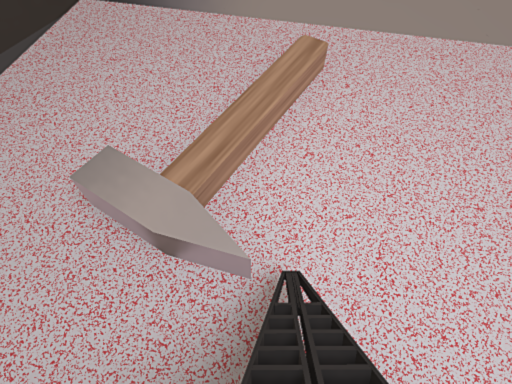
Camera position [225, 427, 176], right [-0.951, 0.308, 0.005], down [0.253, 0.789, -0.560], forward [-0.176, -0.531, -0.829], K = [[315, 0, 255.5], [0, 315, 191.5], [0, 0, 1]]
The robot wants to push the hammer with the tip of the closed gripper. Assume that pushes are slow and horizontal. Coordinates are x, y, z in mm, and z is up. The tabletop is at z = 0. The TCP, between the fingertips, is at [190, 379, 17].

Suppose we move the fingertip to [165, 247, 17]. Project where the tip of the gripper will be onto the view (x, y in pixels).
[256, 102]

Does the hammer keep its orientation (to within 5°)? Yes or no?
No

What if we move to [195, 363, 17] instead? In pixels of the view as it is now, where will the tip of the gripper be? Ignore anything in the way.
[269, 250]

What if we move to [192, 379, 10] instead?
[284, 280]

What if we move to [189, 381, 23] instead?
[294, 273]

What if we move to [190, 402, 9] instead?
[305, 322]
